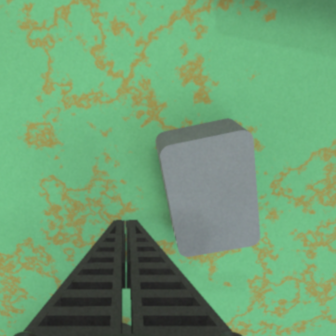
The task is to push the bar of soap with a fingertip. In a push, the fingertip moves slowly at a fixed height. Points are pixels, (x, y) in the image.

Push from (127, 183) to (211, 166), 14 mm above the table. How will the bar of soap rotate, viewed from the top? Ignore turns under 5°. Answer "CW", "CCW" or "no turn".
CW
